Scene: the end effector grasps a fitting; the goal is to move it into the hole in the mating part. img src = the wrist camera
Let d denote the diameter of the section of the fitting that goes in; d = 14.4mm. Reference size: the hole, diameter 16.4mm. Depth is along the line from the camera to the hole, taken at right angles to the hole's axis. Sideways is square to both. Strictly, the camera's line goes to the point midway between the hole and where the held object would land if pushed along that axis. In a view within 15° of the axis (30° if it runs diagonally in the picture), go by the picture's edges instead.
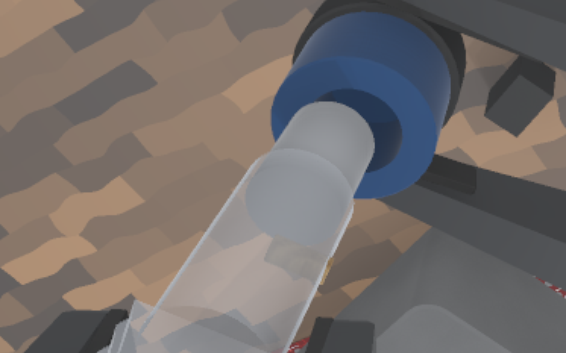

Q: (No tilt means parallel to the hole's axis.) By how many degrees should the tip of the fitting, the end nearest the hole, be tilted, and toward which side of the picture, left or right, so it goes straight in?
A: 3° to the left
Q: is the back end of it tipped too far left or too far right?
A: left
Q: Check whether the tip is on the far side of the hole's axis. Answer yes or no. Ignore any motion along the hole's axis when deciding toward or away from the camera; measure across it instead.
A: yes
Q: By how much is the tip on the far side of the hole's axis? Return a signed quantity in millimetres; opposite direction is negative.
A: 2
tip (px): (332, 137)
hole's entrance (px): (353, 132)
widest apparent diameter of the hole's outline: 100 px
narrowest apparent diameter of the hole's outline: 82 px
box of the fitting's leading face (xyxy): [292, 101, 373, 171]
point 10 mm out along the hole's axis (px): (339, 164)
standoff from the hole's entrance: 1 mm
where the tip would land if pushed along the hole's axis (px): (334, 133)
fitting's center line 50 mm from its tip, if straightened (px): (234, 350)
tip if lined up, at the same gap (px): (351, 136)
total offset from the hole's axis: 3 mm
